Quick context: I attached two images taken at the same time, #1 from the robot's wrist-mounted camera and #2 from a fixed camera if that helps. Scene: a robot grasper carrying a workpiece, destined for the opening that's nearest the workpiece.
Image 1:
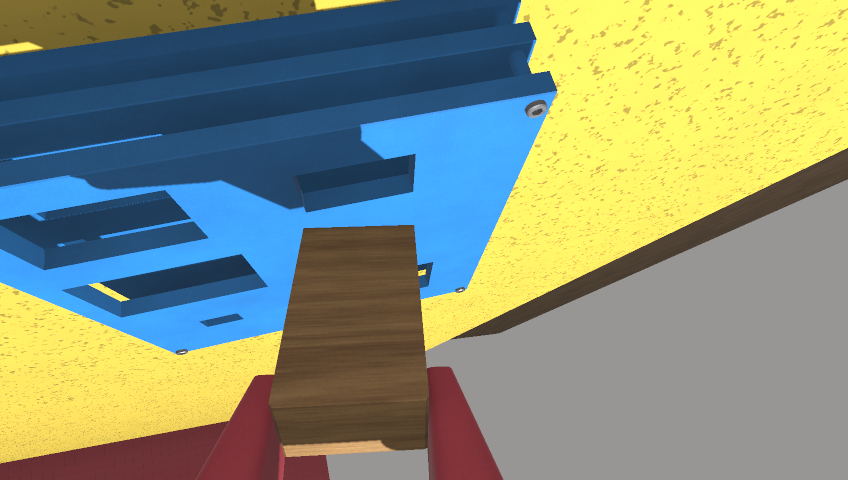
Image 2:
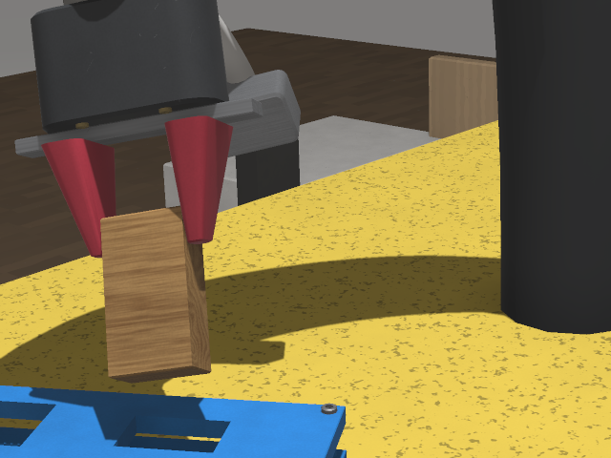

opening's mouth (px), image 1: (357, 184)
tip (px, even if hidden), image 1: (361, 251)
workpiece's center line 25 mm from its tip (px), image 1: (358, 308)
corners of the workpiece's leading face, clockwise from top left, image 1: (306, 228), (411, 225), (411, 272), (314, 275)
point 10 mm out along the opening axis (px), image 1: (363, 211)
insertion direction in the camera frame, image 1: [-0.24, -0.91, 0.35]
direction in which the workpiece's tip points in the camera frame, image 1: [-0.07, -0.62, 0.78]
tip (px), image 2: (160, 375)
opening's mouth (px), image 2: (172, 433)
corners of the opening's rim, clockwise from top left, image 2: (135, 415), (230, 421), (212, 452), (113, 446)
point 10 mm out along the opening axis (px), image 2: (171, 409)
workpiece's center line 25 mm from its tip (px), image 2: (156, 310)
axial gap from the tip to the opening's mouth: 23.6 mm
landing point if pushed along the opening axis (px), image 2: (164, 432)
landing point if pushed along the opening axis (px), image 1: (347, 186)

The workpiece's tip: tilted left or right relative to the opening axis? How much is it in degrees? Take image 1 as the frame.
9° right

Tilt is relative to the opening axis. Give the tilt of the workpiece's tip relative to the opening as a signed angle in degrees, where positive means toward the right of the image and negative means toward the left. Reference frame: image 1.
+9°

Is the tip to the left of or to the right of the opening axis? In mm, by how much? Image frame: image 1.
3.4 mm left

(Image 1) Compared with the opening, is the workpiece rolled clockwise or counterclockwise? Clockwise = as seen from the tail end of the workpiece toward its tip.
clockwise

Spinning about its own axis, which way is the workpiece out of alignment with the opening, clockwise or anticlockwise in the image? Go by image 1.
It's out clockwise.

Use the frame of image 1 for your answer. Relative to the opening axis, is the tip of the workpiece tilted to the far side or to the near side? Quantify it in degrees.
31° to the far side

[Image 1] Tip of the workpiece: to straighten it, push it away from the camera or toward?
Toward

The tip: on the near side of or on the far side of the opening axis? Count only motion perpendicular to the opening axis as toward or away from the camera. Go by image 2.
far side
